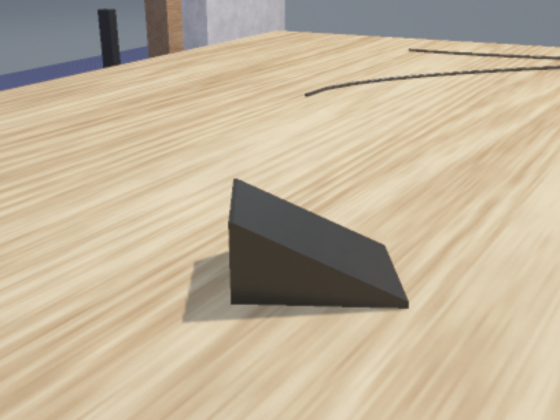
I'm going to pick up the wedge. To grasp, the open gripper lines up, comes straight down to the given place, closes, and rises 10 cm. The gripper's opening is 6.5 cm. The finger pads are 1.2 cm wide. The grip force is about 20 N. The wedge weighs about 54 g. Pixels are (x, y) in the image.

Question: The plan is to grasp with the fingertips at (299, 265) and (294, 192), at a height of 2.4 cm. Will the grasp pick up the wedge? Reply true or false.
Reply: true
